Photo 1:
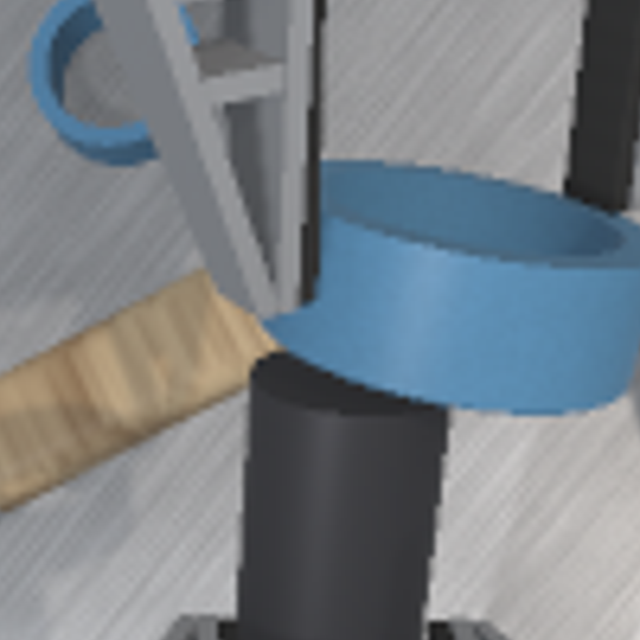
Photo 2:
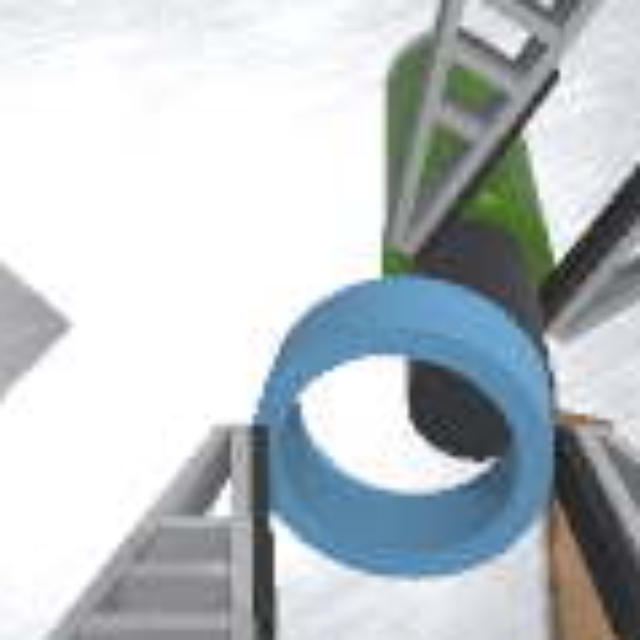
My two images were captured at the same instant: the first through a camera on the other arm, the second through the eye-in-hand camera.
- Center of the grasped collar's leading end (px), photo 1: (439, 343)
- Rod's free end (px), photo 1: (351, 377)
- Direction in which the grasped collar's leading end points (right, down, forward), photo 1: [-0.14, 0.90, 0.42]
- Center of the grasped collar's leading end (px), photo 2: (407, 401)
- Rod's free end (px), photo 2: (481, 402)
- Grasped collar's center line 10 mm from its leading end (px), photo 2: (398, 456)
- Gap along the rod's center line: 1.8 mm
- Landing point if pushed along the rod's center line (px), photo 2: (407, 392)
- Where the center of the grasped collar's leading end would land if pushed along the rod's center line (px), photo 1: (436, 364)
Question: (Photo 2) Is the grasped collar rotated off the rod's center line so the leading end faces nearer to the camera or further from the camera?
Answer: Further
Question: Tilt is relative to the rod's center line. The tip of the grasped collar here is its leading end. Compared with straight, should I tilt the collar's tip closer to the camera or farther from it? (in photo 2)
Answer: Closer to the camera.
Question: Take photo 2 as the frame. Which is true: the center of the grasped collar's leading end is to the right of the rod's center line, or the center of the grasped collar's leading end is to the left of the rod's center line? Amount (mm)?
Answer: 7.6 mm left
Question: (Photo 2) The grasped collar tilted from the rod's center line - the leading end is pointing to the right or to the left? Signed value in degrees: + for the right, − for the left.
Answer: 5
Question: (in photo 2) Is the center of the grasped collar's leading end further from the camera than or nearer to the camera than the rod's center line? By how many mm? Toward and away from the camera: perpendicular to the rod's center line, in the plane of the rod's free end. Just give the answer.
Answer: 1.8 mm nearer
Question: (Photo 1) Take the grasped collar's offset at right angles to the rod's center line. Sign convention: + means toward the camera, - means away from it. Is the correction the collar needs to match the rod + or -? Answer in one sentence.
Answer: The correction is +.
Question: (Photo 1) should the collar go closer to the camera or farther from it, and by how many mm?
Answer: closer to the camera, 4.5 mm
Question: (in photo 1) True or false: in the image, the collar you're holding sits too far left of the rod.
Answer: False
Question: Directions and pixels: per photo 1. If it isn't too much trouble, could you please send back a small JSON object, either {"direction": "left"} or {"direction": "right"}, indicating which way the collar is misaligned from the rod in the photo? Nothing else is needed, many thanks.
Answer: {"direction": "right"}
